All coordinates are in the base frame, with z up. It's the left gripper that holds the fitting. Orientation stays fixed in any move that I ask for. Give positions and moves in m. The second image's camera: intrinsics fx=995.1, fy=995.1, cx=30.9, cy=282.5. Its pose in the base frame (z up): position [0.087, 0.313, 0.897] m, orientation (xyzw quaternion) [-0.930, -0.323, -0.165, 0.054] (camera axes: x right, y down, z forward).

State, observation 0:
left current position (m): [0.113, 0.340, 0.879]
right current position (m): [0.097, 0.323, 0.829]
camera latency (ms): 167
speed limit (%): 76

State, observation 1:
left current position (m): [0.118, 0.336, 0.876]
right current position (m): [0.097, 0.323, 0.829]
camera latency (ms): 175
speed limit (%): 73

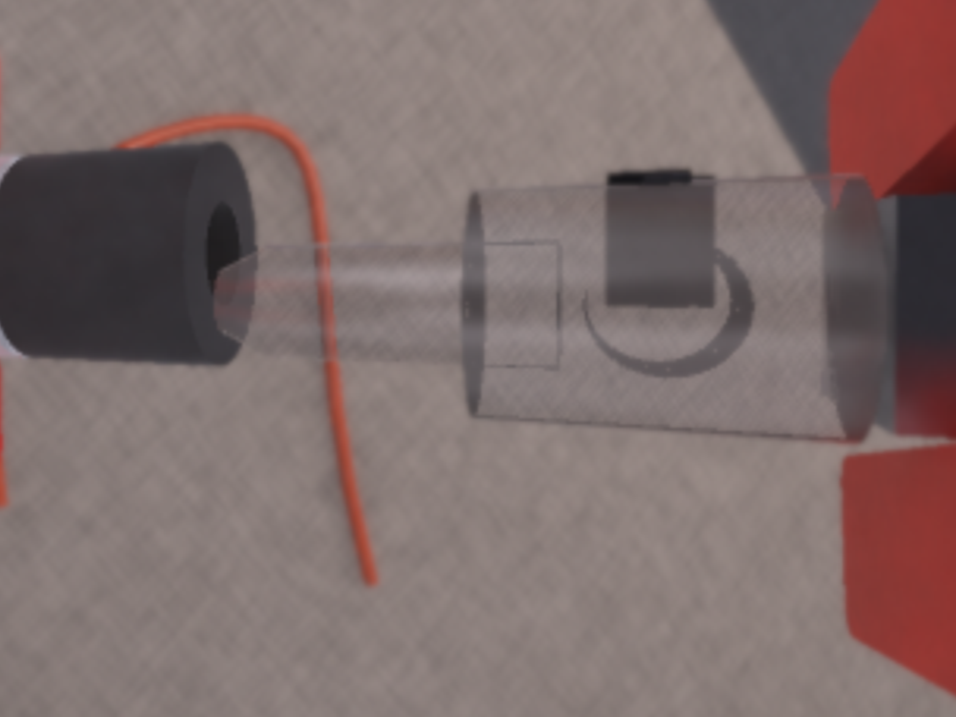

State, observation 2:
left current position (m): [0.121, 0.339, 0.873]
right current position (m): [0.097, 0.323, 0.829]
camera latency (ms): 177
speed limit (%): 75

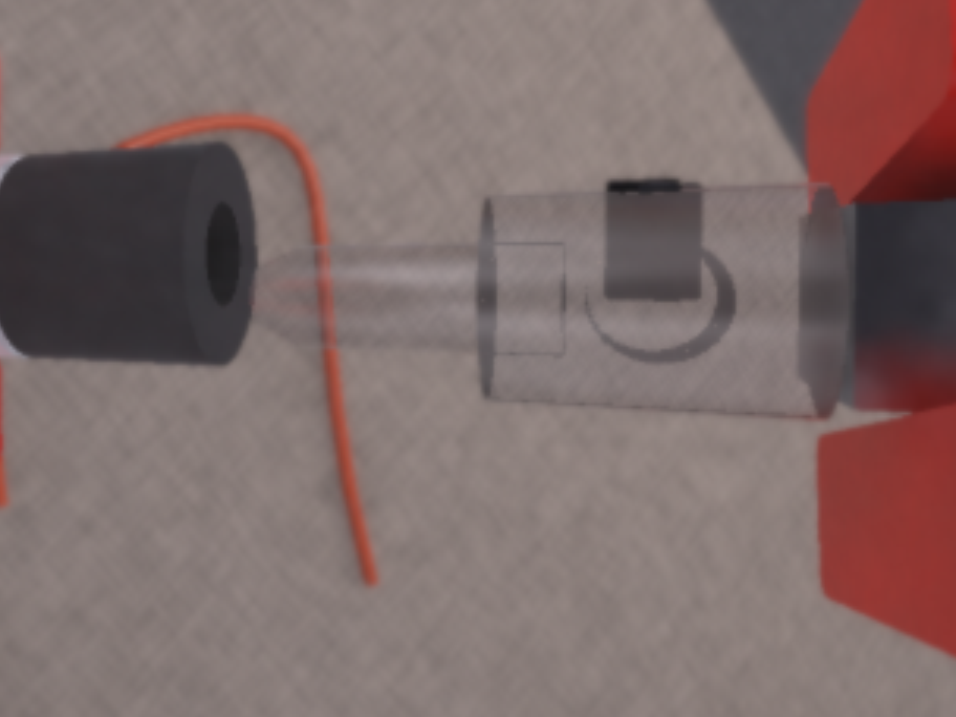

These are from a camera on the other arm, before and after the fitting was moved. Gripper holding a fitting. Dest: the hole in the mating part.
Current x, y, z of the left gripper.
[0.121, 0.339, 0.873]

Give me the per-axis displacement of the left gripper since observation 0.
[0.008, -0.001, -0.006]

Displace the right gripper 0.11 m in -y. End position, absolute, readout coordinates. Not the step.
[0.097, 0.213, 0.829]
